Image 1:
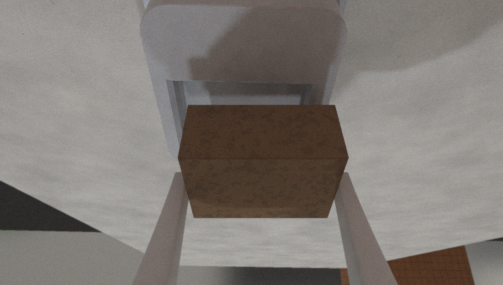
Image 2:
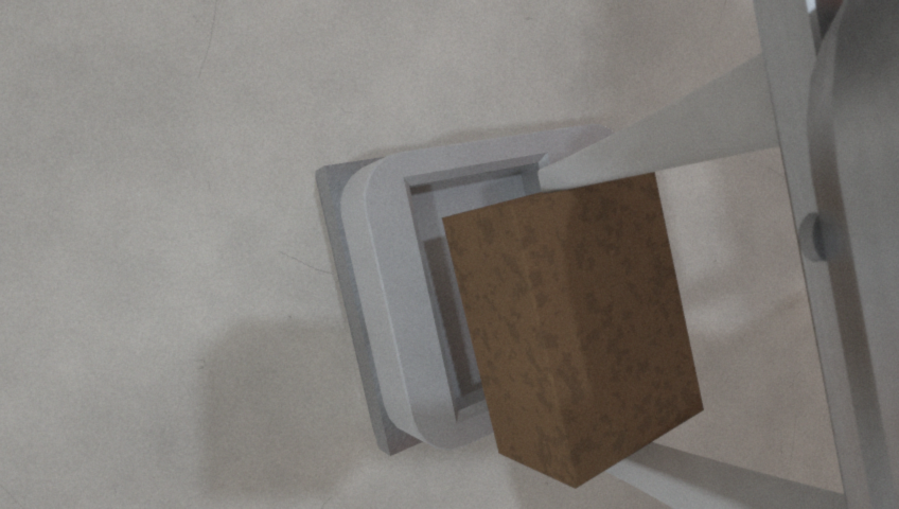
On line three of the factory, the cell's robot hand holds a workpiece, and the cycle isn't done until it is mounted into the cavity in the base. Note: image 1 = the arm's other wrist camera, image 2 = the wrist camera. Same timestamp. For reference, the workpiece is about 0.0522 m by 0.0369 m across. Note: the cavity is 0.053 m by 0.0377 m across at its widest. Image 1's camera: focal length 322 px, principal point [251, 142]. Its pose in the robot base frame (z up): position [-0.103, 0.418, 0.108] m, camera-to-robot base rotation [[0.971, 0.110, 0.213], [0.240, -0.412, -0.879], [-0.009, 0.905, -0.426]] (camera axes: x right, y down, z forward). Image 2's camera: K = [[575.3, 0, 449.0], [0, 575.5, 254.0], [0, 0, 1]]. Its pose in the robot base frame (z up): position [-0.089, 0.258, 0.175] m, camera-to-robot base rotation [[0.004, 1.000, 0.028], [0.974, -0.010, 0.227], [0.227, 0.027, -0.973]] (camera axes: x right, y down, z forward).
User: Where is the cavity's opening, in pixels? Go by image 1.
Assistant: [242, 121]
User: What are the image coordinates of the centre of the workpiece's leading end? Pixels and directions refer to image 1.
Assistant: [260, 139]
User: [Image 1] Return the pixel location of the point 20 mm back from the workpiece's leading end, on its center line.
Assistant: [261, 180]
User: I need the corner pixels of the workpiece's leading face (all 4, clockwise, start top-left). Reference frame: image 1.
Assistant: [188, 104], [334, 104], [318, 167], [200, 167]
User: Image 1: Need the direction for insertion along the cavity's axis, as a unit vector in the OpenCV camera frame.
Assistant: [0.00, -0.74, 0.67]
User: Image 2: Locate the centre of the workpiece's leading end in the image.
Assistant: [536, 311]
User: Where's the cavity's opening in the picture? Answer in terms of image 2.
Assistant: [504, 280]
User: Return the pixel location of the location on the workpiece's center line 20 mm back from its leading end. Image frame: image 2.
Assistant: [599, 316]
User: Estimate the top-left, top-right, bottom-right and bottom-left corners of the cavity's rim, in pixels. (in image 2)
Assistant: [413, 184], [543, 161], [582, 361], [462, 412]
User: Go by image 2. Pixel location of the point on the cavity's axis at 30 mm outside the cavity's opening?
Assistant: [593, 280]
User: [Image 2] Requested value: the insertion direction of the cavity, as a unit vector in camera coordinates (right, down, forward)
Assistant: [-0.49, 0.04, 0.87]
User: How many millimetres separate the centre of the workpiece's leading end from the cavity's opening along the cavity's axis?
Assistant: 9.7 mm
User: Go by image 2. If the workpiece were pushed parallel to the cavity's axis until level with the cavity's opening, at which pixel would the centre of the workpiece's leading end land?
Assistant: [511, 309]
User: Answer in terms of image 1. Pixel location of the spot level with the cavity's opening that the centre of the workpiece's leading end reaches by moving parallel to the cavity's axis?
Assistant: [260, 122]
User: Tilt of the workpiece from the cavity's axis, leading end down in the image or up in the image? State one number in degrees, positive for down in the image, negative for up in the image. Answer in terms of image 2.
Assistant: 0.0
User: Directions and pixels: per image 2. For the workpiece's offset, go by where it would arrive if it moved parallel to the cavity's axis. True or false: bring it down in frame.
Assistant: False
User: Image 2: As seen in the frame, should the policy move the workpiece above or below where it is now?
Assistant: Above
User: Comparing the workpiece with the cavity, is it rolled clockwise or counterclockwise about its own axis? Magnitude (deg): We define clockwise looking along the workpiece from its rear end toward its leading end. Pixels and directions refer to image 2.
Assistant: Counterclockwise, 1.9°
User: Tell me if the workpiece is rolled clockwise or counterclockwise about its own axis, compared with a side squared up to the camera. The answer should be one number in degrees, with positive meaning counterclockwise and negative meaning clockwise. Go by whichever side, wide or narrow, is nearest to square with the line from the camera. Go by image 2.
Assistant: 20.8
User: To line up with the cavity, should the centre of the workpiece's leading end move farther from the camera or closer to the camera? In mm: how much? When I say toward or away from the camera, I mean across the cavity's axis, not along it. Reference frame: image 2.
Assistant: Closer, 2.2 mm
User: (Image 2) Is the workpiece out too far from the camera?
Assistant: Yes
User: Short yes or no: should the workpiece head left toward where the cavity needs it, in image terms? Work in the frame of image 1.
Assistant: Yes
